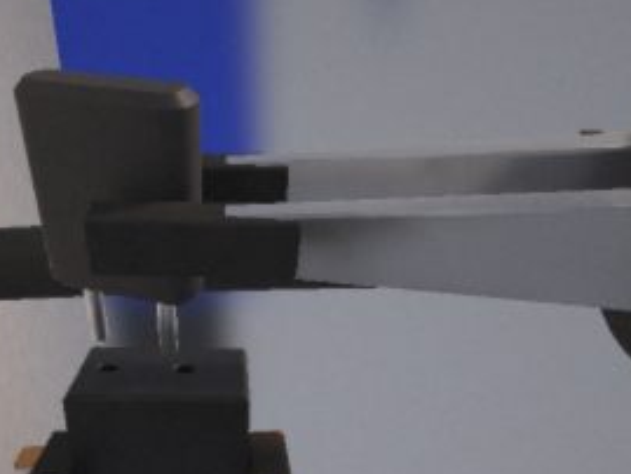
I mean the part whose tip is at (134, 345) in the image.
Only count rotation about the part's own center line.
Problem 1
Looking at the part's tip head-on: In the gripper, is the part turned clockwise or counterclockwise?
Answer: Counterclockwise
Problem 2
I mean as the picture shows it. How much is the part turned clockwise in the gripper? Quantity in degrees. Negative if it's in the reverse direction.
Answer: 18
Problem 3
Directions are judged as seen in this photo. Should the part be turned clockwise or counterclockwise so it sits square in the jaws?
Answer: Counterclockwise
